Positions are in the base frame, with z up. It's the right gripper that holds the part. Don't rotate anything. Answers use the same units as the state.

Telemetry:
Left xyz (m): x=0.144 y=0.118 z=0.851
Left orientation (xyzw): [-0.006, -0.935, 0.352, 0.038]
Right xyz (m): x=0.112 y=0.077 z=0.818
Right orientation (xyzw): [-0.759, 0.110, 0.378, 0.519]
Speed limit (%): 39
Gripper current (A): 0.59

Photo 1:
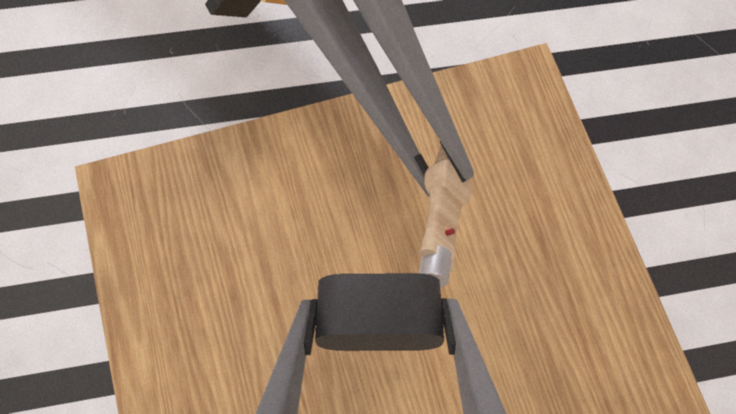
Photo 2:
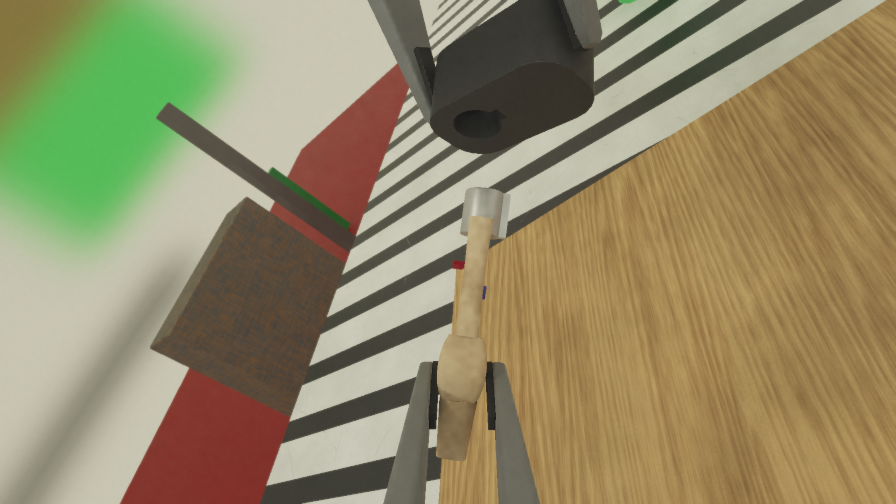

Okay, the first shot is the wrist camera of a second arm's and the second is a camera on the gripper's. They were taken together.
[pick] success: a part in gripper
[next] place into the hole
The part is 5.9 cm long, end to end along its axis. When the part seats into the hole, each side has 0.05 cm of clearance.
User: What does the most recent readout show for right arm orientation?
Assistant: [-0.759, 0.110, 0.378, 0.519]
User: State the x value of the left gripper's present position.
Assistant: 0.144
